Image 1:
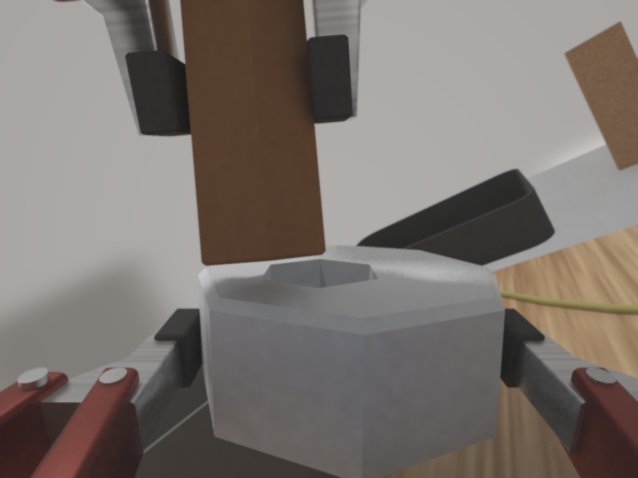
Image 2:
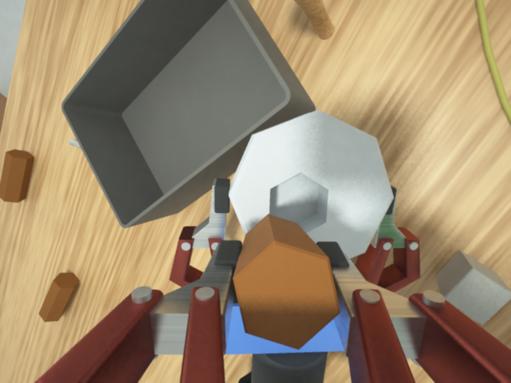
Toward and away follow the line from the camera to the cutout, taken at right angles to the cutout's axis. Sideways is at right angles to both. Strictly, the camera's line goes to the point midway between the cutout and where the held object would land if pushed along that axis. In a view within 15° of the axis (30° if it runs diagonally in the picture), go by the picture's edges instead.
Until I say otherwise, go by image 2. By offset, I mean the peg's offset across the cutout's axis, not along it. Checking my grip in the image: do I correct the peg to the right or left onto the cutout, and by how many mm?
Right, 17.9 mm
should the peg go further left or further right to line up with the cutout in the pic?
further right
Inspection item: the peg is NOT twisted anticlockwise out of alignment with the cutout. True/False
False
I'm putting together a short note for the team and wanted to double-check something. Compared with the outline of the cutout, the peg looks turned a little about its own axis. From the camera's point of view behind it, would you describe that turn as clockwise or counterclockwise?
Counterclockwise
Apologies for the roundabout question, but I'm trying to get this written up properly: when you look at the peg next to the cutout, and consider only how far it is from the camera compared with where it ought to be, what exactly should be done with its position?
Move it closer to the camera
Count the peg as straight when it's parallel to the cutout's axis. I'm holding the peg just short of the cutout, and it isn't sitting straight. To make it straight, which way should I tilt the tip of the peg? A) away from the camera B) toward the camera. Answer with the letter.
B
